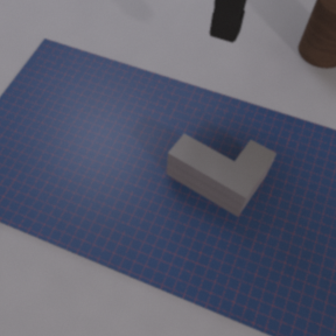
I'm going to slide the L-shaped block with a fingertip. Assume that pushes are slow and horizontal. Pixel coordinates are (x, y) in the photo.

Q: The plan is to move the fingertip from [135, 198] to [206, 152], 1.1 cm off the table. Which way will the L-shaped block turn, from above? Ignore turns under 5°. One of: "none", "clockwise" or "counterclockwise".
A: clockwise
